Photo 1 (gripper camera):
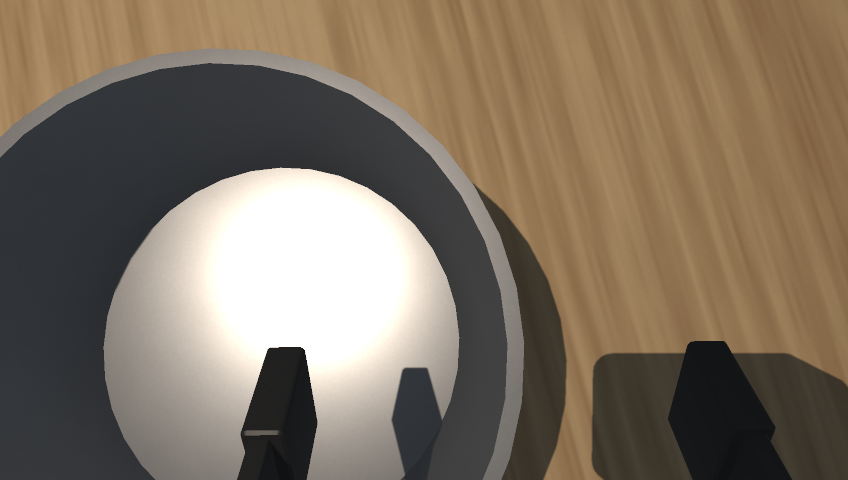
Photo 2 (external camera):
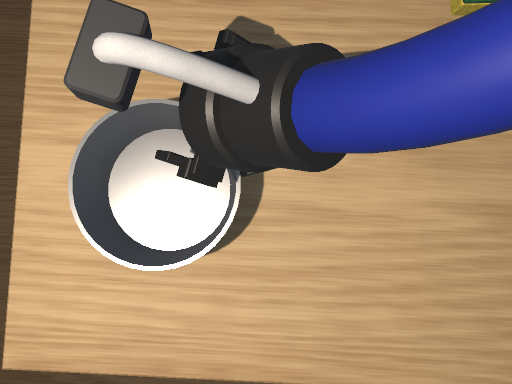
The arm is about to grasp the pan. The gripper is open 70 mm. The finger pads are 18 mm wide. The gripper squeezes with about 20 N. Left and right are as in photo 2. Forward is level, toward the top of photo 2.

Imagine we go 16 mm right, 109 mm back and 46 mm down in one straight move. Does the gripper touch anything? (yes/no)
yes
